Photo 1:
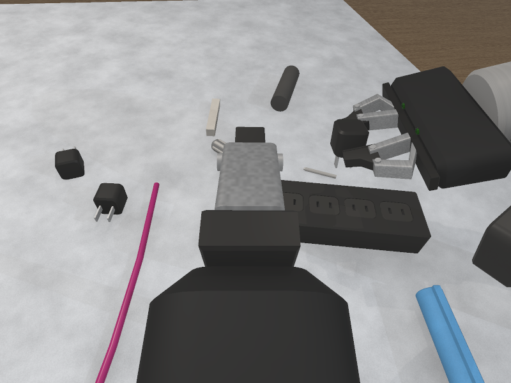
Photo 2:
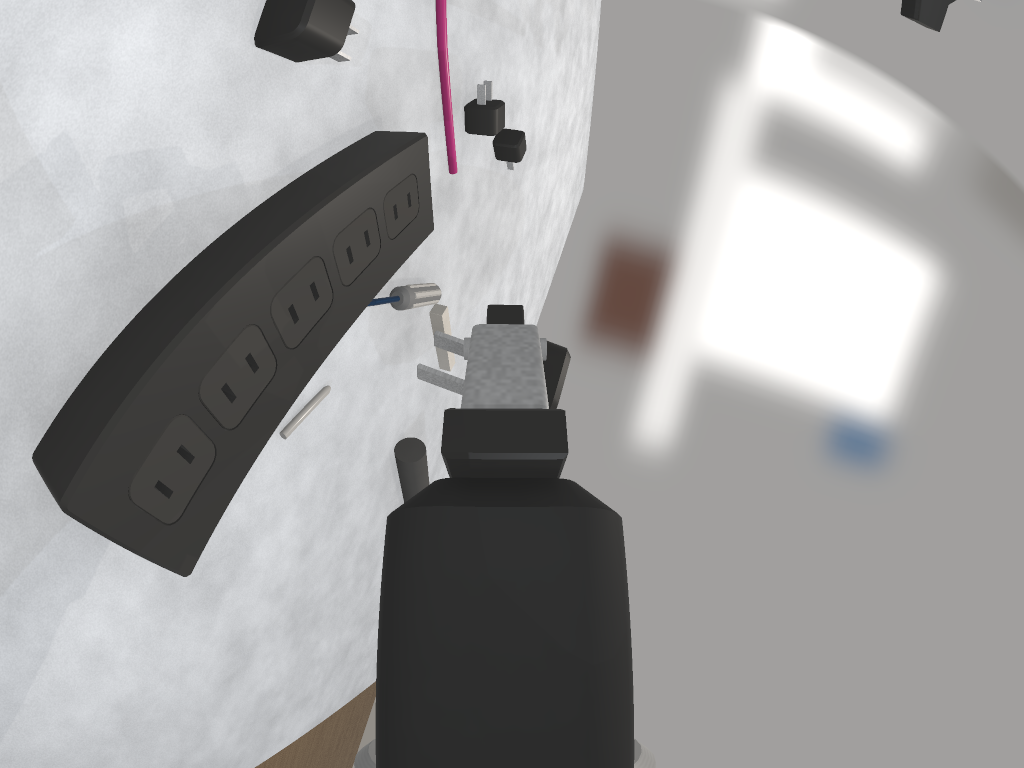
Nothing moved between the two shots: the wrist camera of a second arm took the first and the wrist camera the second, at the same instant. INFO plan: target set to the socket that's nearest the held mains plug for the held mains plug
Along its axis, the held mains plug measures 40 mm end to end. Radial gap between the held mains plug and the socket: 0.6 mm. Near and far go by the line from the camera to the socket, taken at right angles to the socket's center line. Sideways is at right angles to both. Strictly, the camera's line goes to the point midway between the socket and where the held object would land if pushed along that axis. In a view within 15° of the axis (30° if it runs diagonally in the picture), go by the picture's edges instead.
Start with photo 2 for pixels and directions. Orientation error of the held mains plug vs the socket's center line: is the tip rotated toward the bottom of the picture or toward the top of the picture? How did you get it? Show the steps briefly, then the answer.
Tip at [426, 353]
30 mm back along its center line: [521, 388]
If it were straight, that would be at [522, 381]
The difference has a component of 8.1 px toward the bottom of the picture
At about 3.49 px/mm, that's 8.1 / 3.49 = 2.3 mm
Its tail end leans asin(2.3 / 30) = 4° that way, so its tip points toward the top of the picture
So: up
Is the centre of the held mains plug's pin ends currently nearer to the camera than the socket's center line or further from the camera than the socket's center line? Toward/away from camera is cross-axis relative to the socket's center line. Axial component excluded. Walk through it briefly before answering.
Photo 2: tip at [426, 353], socket at [304, 302]
Photo 1: tip at [342, 166], socket at [324, 204]
Let g be the gap along the axis, d the offset away from photo 2's camera, and s the offset downward in photo 2
s ≈ 5.8 mm
In photo 2 it looks 38.4 mm out along the axis: 0.76 g + 0.65 d - 0.02 s = 38.4
In photo 1 it looks 5.0 mm across the axis (right is positive): -0.83 d + 0.56 s = 5.0
Solving: g = 52.5 mm, d = -2.1 mm
So: nearer
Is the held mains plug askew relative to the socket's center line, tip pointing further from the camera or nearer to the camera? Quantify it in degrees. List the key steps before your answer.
If it were straight, the held mains plug would be seen about 68° from end-on
It's seen about 77° from end-on
Its tail end leans 77 - 68 = 9° further from the camera, so its tip points nearer to the camera
So: 9° nearer
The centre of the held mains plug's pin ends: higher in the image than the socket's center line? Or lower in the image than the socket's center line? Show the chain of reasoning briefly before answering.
Tip at [426, 353], socket at [304, 302]
Gap along the axis ≈ 52.2 mm
Pushed straight in, it lands at [296, 317]
Its miss has a component of 16.6 px toward the bottom of the picture
Scale that way ≈ 2.86 px/mm
Offset = 16.6 / 2.86 = 5.8 mm
So: lower
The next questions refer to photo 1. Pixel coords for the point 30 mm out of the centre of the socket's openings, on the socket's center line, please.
[330, 184]
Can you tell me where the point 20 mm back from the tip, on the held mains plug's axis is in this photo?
[346, 146]
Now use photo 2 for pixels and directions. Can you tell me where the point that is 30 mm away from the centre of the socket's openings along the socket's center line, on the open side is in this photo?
[372, 319]
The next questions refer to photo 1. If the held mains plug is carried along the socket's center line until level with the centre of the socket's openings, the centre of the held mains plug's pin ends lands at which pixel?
[329, 203]
